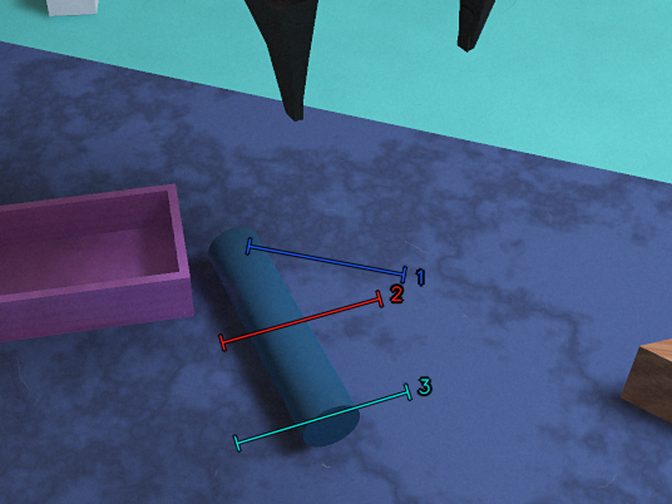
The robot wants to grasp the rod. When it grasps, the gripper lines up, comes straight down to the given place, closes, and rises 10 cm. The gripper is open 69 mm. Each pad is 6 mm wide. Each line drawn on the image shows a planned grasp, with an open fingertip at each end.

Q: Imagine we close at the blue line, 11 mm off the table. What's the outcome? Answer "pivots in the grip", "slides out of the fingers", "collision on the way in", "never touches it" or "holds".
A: collision on the way in
